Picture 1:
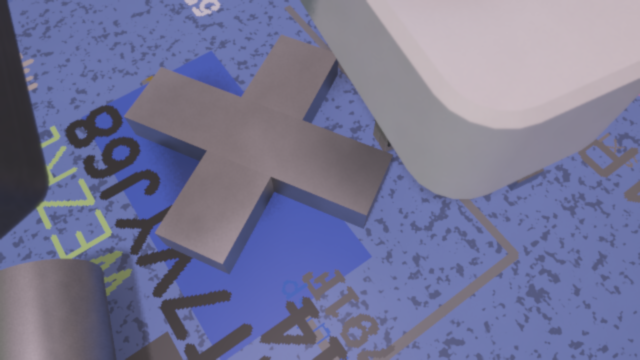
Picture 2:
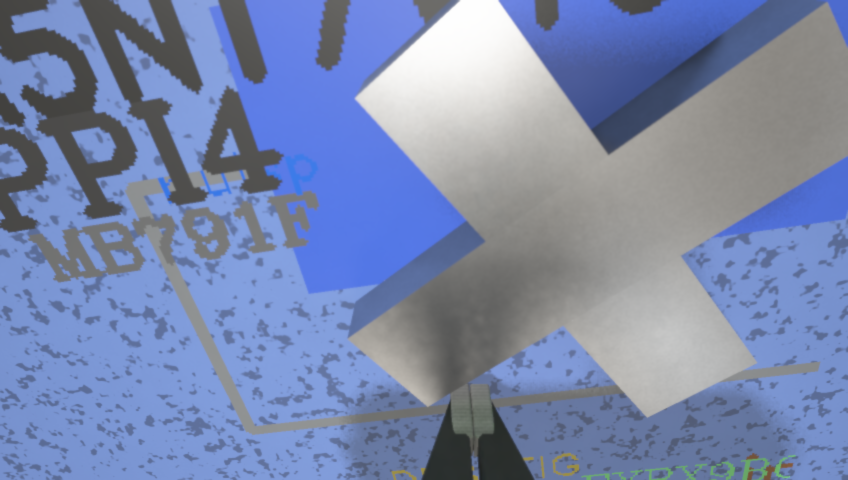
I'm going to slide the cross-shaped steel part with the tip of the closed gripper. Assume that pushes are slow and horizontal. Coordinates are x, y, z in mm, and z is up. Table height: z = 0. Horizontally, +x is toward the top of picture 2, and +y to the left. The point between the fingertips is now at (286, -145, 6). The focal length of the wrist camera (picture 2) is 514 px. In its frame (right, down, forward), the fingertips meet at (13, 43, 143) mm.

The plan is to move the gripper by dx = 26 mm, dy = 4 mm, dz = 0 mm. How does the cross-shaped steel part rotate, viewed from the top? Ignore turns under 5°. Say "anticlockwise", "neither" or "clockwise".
clockwise
